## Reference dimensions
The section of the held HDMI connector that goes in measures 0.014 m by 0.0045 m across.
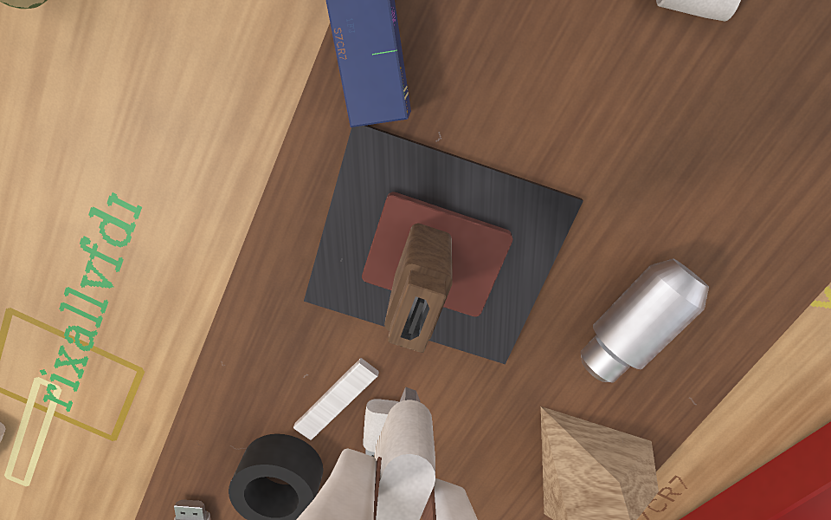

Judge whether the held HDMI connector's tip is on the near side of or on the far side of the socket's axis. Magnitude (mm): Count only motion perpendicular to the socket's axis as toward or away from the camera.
Far side, 4.5 mm
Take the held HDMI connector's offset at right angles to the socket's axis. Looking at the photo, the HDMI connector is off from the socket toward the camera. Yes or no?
No
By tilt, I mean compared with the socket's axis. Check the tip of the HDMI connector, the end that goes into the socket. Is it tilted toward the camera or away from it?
Away from it
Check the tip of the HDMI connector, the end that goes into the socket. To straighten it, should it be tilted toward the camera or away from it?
Toward the camera
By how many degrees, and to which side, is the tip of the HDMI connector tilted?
2.4° to the left
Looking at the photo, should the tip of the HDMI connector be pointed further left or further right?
It should be pointed further right.
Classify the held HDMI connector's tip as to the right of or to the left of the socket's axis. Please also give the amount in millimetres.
Left, 0.4 mm
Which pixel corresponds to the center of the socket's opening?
[416, 319]
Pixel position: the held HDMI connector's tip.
[403, 415]
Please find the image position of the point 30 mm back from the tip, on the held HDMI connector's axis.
[402, 491]
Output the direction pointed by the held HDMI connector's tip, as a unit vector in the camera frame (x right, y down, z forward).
[-0.01, -0.18, 0.98]
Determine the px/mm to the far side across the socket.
2.9
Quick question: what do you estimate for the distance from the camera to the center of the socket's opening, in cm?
16.3 cm
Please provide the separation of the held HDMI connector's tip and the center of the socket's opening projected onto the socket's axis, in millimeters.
37.9 mm
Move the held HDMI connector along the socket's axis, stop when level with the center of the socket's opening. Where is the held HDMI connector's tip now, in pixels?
[413, 332]
